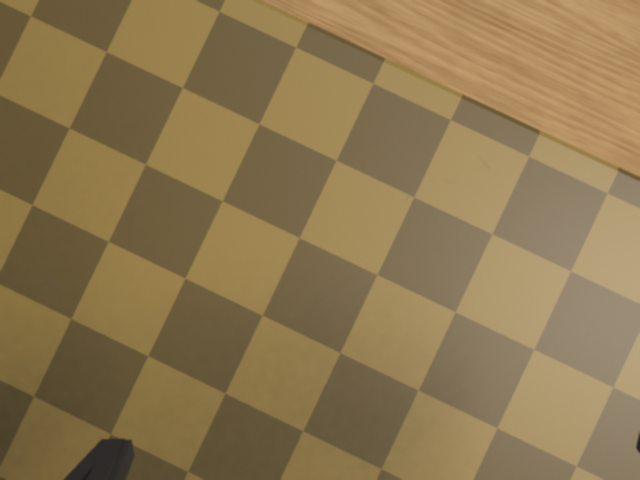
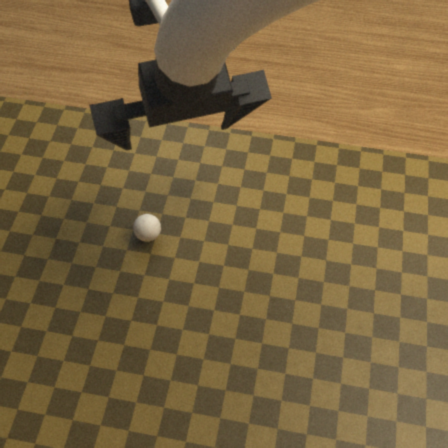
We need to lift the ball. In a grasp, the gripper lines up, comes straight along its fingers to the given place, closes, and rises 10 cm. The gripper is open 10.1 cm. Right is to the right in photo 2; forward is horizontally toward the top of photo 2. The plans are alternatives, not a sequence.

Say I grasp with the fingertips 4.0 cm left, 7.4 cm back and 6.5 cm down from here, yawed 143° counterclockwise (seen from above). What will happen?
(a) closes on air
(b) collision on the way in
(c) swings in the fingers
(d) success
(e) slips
d

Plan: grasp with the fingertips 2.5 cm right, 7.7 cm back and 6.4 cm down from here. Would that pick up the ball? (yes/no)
no

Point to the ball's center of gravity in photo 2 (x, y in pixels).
(147, 227)

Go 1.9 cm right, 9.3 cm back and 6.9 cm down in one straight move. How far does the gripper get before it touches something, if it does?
About 7.7 cm

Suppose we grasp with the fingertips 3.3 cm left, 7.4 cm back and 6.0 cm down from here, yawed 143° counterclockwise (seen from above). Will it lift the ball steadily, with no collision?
Yes.

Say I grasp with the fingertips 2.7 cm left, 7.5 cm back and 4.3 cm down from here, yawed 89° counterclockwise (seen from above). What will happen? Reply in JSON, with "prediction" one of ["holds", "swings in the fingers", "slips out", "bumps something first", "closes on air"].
{"prediction": "closes on air"}
